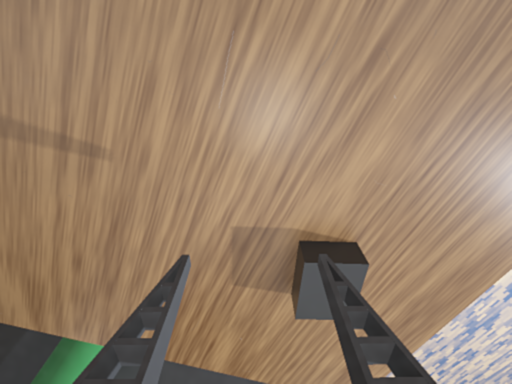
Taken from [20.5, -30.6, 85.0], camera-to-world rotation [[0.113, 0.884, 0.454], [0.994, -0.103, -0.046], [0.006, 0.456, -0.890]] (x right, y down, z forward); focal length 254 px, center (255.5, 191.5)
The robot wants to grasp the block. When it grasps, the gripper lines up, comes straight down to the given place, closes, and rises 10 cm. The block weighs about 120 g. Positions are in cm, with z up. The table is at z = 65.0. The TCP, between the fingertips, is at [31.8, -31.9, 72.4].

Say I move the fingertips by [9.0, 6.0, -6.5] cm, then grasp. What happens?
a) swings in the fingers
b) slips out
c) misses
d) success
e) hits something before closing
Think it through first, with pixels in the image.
Open fingertips: [281, 277] and [362, 277]
Their height above the table: 0.9 cm
Way in: clear.
The fingers overlap it by 2.3 cm from their tips.
Width at the pads: 5.7 cm
Once gripped, the pads press on it head-on.
Weight: about 120 g
Center of mass: [325, 281], 0.3 cm horizontally from the middle of where it's gripped
The pads can hold that.
Answer: d

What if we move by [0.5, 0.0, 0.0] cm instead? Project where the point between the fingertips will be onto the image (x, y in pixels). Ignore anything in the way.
[255, 265]

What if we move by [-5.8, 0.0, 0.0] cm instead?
[242, 178]

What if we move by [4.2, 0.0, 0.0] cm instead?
[261, 303]

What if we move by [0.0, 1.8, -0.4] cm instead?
[281, 252]

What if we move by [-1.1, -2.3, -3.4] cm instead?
[222, 220]

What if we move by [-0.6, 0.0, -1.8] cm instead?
[253, 235]

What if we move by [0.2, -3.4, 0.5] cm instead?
[201, 272]
